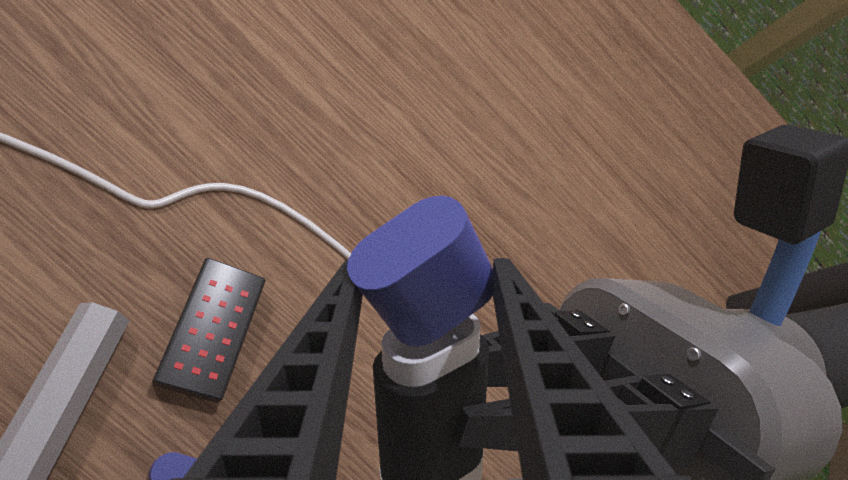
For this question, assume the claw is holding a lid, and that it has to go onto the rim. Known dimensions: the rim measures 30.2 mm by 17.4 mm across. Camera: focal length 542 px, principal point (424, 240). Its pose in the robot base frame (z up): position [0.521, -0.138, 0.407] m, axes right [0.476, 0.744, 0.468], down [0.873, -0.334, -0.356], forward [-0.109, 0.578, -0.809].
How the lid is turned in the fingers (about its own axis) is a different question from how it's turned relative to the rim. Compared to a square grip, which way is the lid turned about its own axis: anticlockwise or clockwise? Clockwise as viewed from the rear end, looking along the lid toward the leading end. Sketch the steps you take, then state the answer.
Across its leading end, its midline runs from (394, 335) to (490, 267)
Square in the fingers, that would run from (389, 314) to (499, 286)
So it's rolled about 28° anticlockwise
Answer: anticlockwise
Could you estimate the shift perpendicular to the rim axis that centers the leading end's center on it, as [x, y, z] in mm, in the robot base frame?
[0.8, -5.4, 0.8]
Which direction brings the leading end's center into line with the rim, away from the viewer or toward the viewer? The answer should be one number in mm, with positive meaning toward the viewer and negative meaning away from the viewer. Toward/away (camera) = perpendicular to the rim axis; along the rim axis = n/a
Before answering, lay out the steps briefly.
Leading end at (443, 300), rim at (431, 332)
Gap along the axis ≈ 7.9 mm
Pushed straight on, it lands at (442, 322)
Its miss has a component of 9.8 px away from the viewer
Scale that way ≈ 2.18 px/mm
Offset = 9.8 / 2.18 = 4.5 mm
Answer: 4.5
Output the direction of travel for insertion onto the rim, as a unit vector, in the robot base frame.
[0.71, 0.00, -0.70]
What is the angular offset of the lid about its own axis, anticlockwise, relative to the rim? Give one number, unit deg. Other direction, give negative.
-12
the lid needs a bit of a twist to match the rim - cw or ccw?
ccw
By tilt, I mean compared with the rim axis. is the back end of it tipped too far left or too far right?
left
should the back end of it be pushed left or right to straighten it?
right
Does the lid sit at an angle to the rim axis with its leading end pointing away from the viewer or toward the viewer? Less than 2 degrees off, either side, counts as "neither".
away
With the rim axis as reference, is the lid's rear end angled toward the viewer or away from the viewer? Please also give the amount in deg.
toward, 17 degrees
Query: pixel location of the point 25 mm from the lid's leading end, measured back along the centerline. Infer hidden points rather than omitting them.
(408, 245)
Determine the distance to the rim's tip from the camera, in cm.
15.7 cm
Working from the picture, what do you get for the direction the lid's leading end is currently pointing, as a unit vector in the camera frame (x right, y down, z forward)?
[0.37, 0.65, 0.67]
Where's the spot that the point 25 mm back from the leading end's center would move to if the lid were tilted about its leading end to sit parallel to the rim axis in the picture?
(443, 223)
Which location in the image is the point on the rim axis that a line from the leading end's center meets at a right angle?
(431, 310)
